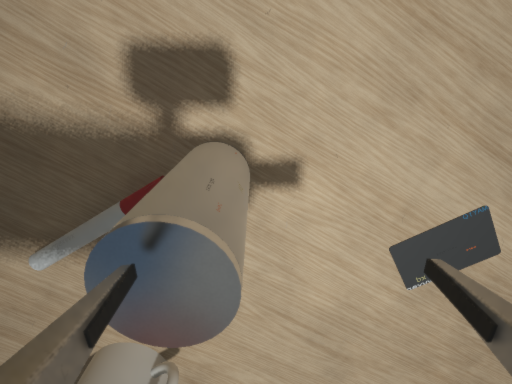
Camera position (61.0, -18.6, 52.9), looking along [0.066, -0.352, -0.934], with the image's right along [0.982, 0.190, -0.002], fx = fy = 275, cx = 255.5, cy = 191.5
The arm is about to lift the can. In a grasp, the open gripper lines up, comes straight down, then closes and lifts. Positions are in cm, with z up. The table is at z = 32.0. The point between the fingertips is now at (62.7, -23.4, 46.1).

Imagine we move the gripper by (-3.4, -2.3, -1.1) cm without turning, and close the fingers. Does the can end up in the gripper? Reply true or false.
true

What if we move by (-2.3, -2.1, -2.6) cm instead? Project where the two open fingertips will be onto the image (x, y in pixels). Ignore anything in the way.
(103, 264) and (313, 260)

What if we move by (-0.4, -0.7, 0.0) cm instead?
(123, 286) and (403, 282)

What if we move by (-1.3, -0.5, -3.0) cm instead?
(134, 228) and (347, 224)
